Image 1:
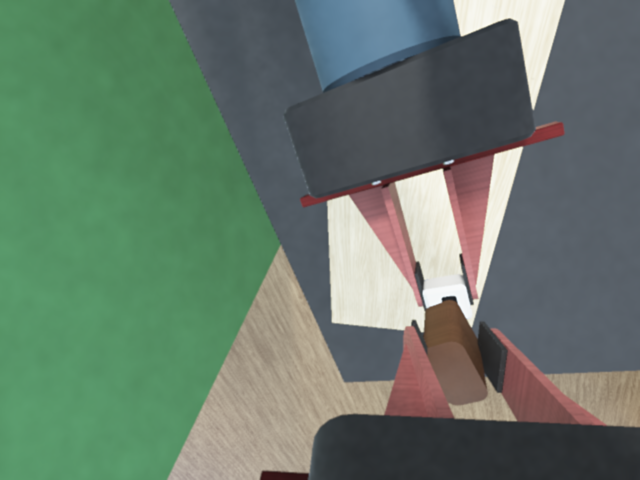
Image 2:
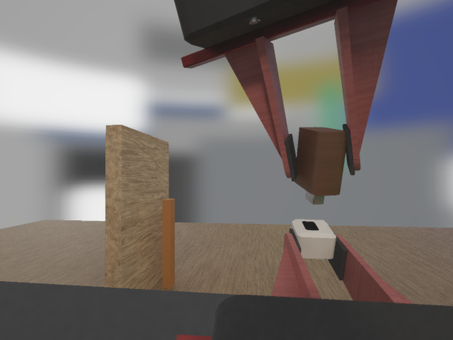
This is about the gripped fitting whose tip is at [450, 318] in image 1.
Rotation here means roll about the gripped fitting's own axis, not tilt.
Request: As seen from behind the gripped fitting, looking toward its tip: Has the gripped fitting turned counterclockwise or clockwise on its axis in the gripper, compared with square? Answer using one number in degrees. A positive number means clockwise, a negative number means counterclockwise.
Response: -31
